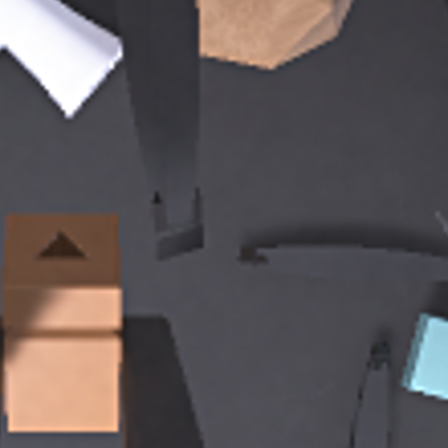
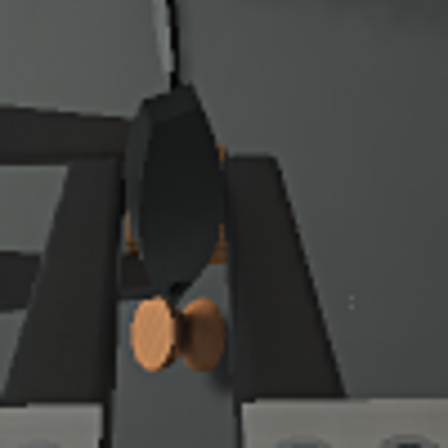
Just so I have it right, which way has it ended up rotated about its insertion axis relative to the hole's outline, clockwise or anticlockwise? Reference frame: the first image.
Anticlockwise
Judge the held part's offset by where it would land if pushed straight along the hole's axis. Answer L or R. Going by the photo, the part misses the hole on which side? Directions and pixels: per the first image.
R
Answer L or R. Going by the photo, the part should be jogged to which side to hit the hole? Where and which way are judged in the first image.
L
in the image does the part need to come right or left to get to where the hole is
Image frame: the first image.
left
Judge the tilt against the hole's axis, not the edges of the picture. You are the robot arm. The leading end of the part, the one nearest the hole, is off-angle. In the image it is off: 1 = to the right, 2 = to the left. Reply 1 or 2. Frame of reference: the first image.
1
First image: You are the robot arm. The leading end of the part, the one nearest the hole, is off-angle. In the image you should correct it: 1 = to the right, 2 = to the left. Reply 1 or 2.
2
